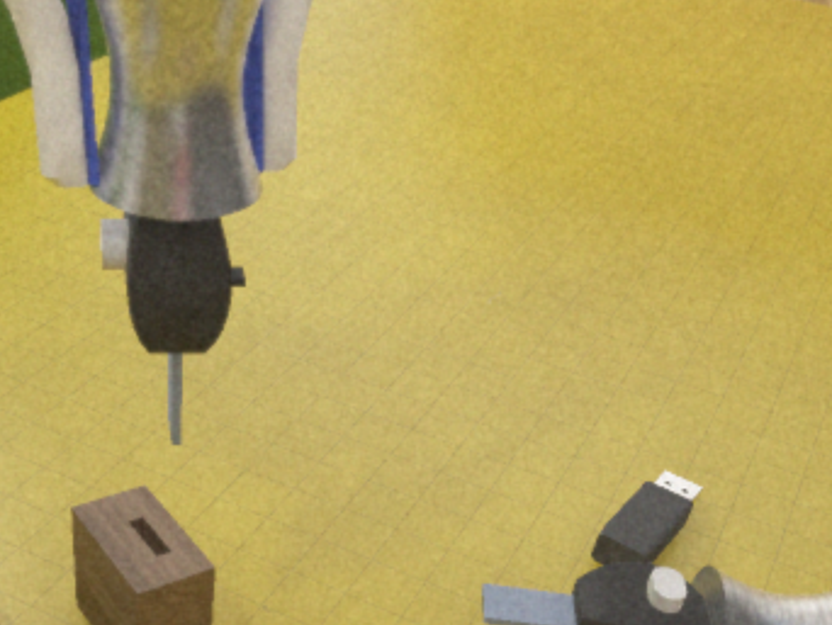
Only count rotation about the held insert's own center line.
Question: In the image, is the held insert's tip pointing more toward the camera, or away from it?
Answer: Away

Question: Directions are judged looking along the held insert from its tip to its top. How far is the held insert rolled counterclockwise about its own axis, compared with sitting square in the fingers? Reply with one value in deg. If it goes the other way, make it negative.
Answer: 16
